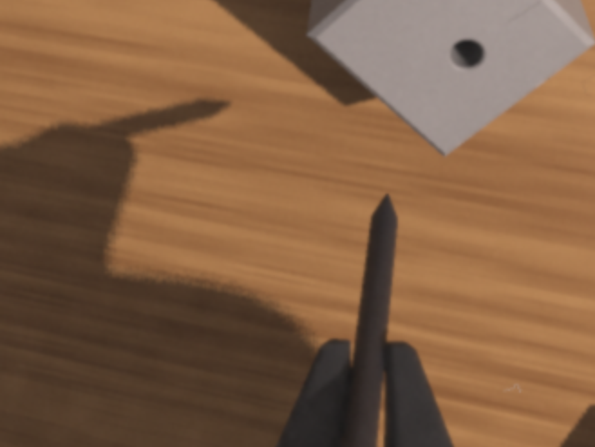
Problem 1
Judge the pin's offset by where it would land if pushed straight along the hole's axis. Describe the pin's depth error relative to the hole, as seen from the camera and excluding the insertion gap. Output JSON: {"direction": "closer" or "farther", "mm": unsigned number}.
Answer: {"direction": "farther", "mm": 11.0}
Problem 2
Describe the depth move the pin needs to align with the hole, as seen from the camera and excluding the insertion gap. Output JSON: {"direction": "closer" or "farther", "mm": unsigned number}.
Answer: {"direction": "closer", "mm": 11.0}
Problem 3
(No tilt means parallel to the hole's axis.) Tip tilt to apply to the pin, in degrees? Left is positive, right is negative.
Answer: +4°
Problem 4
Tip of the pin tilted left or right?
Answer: Right
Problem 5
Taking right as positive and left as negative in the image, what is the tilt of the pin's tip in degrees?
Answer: 4°
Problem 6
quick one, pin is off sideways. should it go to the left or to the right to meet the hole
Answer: to the right
